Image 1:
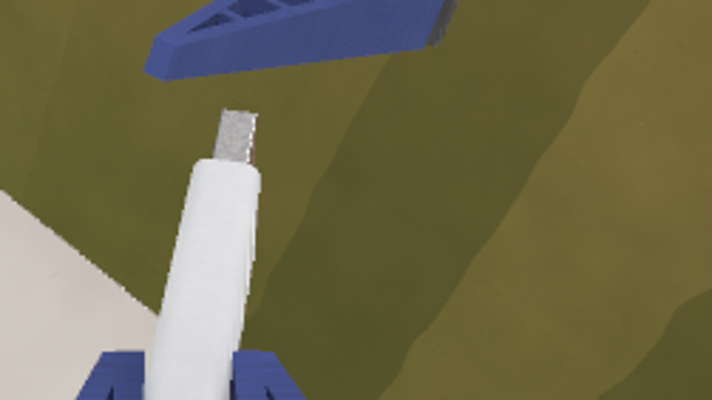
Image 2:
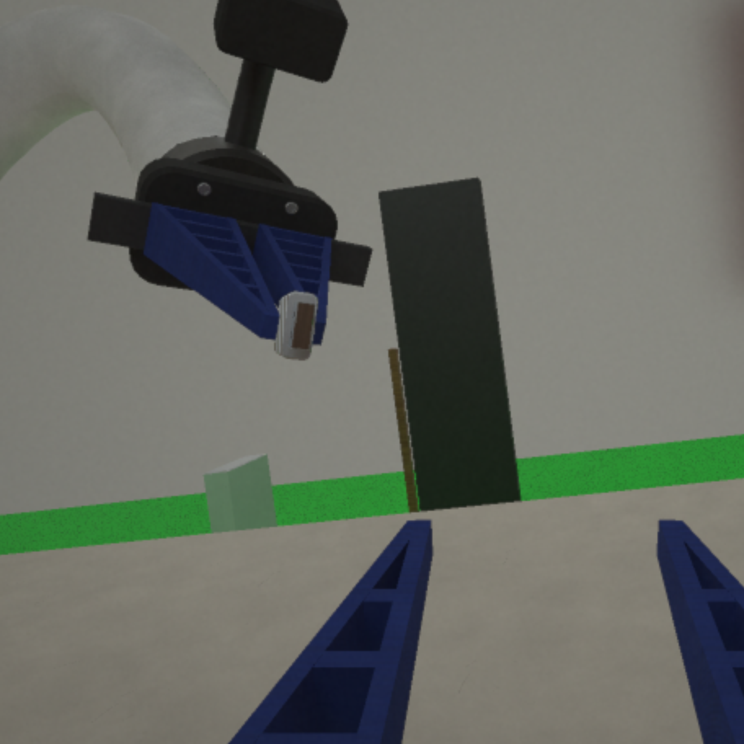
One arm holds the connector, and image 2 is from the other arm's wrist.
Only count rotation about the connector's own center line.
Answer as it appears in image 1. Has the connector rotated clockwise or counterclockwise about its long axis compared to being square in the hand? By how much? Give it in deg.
0 degrees
